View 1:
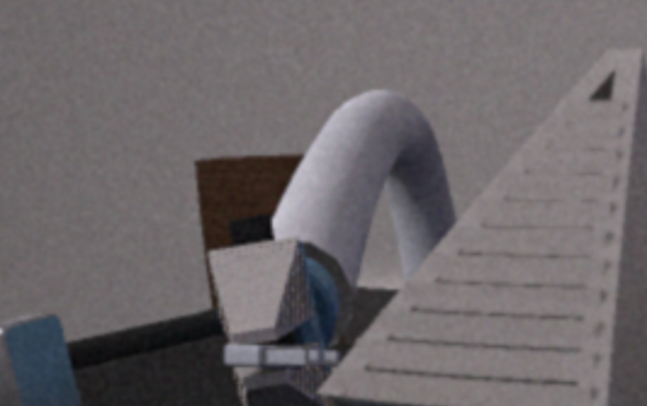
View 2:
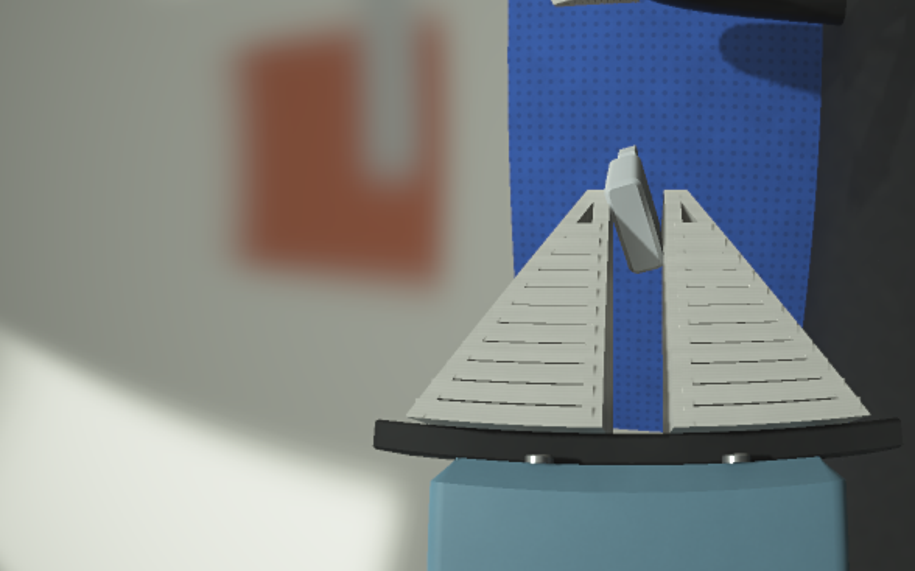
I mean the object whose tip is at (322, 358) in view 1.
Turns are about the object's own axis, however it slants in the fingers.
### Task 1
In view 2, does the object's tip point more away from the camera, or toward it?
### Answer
Away
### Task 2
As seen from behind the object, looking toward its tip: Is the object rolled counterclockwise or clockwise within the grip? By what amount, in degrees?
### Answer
Counterclockwise, 16.1°
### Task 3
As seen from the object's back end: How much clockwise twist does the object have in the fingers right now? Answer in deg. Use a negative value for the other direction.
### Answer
-16.1
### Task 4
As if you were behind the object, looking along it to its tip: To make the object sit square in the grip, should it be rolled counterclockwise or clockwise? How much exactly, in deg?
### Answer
Clockwise, 16.1°
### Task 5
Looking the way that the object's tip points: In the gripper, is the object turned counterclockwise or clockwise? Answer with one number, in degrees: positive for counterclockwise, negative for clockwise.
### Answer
16.1
